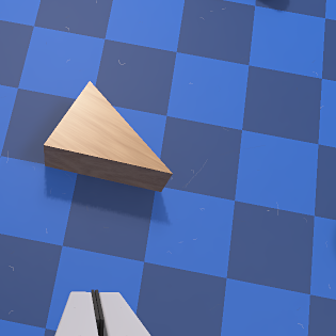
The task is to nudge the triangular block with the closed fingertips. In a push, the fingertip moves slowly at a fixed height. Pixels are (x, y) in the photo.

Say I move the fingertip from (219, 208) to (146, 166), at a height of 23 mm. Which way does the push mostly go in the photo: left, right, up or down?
left

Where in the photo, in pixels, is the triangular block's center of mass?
(99, 143)

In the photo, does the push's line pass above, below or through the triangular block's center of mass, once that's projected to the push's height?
Through it

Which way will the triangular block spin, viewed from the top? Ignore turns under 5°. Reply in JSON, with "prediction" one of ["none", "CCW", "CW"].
{"prediction": "none"}
